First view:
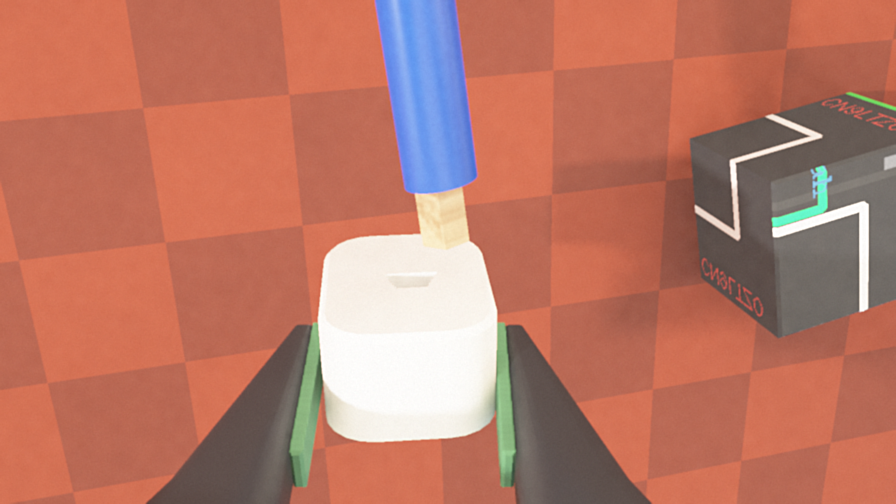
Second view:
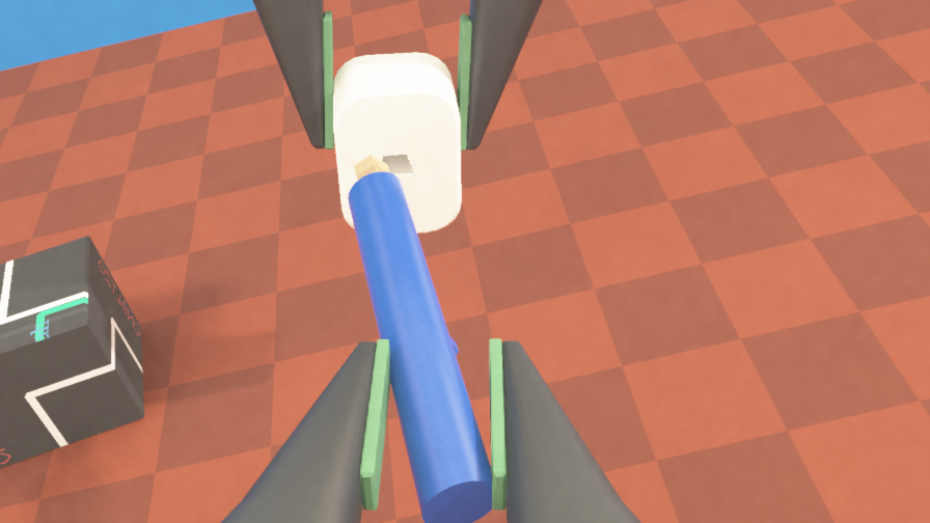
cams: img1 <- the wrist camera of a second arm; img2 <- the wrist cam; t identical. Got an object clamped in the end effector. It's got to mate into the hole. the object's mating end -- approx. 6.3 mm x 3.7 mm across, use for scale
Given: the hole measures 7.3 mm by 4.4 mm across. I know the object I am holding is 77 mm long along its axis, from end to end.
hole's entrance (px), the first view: x=411, y=280
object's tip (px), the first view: x=450, y=242
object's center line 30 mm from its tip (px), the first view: x=417, y=17
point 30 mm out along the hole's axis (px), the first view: x=404, y=72
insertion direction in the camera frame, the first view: [0.01, 0.91, 0.42]
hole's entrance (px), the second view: x=395, y=165
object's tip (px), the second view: x=367, y=166
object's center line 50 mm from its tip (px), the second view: x=419, y=355
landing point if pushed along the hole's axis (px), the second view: x=366, y=144
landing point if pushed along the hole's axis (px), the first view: x=450, y=294

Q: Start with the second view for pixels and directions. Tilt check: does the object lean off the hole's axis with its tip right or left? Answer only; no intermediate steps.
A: left

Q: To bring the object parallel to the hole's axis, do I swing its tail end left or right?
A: left

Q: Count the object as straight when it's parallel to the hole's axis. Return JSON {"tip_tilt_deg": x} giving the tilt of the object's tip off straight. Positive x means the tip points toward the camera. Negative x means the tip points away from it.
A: {"tip_tilt_deg": 3}

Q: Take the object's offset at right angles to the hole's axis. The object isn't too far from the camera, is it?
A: No, it isn't.

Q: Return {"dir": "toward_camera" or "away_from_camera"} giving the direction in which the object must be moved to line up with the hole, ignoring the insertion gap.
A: {"dir": "away_from_camera"}

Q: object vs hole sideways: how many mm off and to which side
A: 5 mm, left

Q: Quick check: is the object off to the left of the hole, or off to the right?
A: It's off to the left.

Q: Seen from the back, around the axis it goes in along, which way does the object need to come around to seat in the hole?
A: Clockwise

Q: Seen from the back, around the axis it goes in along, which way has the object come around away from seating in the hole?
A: Counterclockwise

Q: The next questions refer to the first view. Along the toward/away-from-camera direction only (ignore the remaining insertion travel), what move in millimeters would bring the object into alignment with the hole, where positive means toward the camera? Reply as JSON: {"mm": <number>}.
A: {"mm": -5}

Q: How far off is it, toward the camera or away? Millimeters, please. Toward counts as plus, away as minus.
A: +5 mm
